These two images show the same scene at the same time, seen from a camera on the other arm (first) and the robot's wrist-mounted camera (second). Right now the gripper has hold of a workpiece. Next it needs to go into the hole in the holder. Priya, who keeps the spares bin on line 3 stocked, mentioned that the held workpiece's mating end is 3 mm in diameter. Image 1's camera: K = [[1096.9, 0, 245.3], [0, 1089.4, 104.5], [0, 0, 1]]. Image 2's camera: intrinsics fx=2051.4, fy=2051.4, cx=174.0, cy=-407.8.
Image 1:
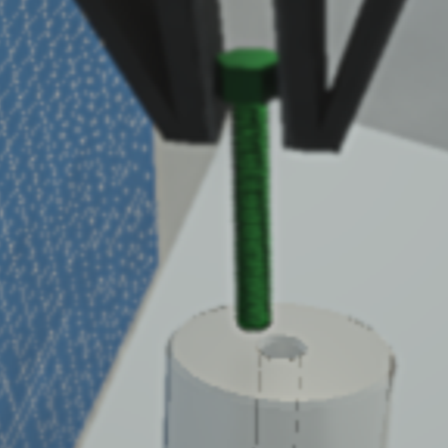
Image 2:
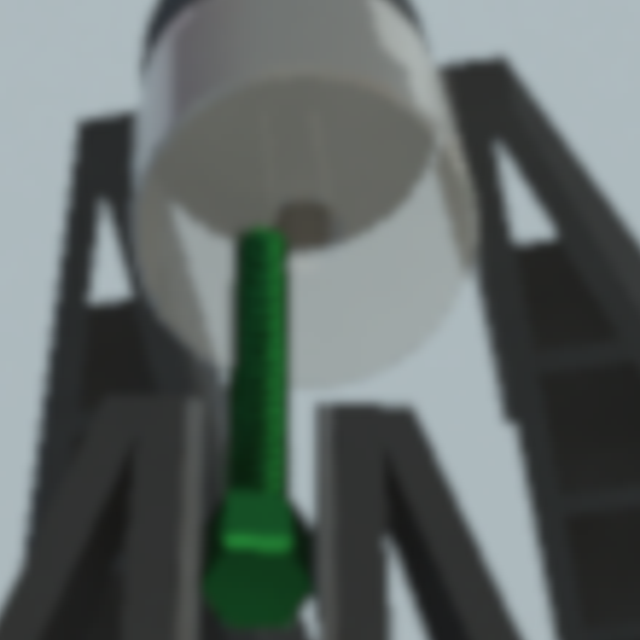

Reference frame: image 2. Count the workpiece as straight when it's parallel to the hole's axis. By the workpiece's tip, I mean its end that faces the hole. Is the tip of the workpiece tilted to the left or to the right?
The tip is tilted to the right.
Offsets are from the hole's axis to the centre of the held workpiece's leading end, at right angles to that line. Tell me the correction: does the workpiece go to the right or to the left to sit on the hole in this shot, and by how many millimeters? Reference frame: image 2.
To the right, 2 millimeters
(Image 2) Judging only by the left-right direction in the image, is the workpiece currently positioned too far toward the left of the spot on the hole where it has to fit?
Yes
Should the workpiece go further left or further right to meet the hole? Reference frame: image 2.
right
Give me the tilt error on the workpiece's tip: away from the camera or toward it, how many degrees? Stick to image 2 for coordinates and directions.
Toward the camera, 9°
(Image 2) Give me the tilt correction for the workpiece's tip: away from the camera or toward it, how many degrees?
Away from the camera, 9°
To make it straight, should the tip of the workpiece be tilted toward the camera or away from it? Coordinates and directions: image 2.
The tip should be tilted 9° away from the camera.
